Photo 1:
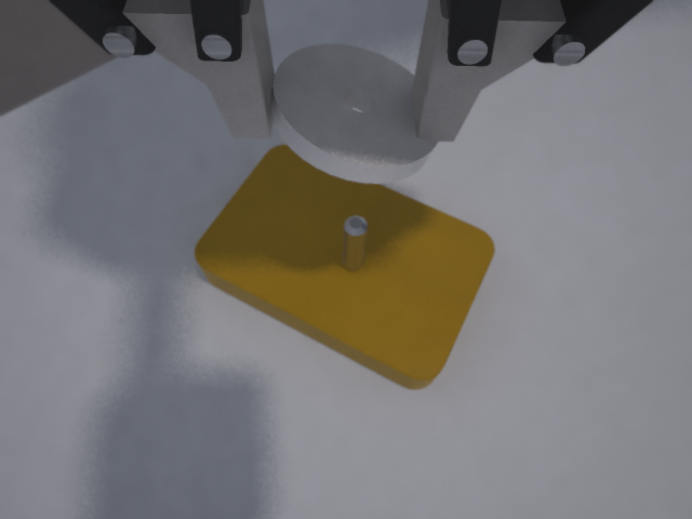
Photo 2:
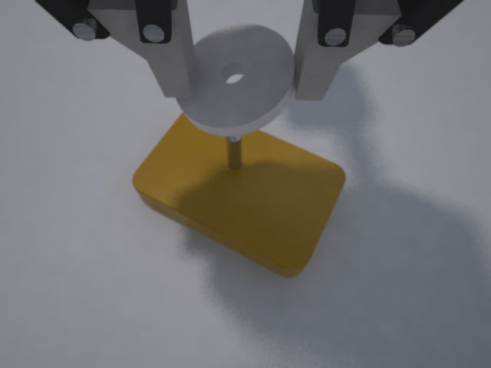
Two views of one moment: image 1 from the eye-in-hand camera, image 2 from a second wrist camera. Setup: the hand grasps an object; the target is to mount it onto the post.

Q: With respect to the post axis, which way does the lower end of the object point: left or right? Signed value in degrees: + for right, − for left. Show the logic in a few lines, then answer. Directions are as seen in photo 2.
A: Lower end at x=236, y=83
10 mm back along its center line: x=227, y=61
If it were straight, that would be at x=236, y=57
The difference has a component of 9.1 px left
At about 3.64 px/mm, that's 9.1 / 3.64 = 2.5 mm
Its top leans asin(2.5 / 10) = 14° that way, so its lower end points right
Final answer: 14

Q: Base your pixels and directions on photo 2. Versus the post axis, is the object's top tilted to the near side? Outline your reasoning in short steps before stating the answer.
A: Lower end at x=236, y=83
10 mm back along its center line: x=227, y=61
If it were straight, that would be at x=236, y=57
The difference has a component of 2.6 px to the near side
At about 2.62 px/mm, that's 2.6 / 2.62 = 1.0 mm
Its top leans asin(1.0 / 10) = 6° that way, so its lower end points to the far side
Final answer: Yes

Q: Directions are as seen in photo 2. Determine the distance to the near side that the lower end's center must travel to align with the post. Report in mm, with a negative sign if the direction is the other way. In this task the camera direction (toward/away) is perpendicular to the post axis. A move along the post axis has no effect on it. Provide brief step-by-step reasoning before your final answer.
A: Photo 2: lower end at x=236, y=83, post at x=233, y=133
Photo 1: lower end at x=354, y=119, post at x=355, y=223
Let g be the gap along the axis, d the offset away from photo 2's camera, and s the offset to the right in photo 2
s ≈ 1.3 mm
In photo 2 it looks 14.6 mm out along the axis: 0.59 g + 0.81 d - 0.01 s = 14.6
In photo 1 it looks 22.0 mm out along the axis: 0.51 g - 0.86 d - 0.08 s = 22.0
Solving: g = 33.1 mm, d = -6.1 mm
Final answer: -6.1

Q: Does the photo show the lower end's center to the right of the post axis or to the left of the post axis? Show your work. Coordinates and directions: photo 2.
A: Lower end at x=236, y=83, post at x=233, y=133
Gap along the axis ≈ 33.2 mm
Pushed straight on, it lands at x=237, y=145
Its miss has a component of 3.3 px right
Scale that way ≈ 2.55 px/mm
Offset = 3.3 / 2.55 = 1.3 mm
Final answer: Right

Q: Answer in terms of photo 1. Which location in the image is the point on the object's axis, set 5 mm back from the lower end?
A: x=360, y=100

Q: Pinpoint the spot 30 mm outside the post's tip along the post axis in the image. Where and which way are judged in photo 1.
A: x=360, y=151

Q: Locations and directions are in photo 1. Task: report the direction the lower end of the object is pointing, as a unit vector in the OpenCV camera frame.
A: [-0.26, 0.52, 0.81]

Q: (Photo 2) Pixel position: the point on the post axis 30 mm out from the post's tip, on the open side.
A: x=232, y=77

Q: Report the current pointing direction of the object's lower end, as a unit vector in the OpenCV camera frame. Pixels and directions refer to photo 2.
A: [0.23, 0.35, 0.91]

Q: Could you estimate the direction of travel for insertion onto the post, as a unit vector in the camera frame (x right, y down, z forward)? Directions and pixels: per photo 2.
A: [-0.02, 0.46, 0.89]

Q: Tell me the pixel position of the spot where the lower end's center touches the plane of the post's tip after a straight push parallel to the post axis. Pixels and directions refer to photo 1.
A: x=350, y=204

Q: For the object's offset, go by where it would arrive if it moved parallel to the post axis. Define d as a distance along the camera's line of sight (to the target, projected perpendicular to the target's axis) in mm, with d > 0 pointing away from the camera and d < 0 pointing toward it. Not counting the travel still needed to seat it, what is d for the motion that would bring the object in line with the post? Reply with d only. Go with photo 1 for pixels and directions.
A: -5.9

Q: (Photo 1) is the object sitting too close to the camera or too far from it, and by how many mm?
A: too far from the camera, 5.9 mm
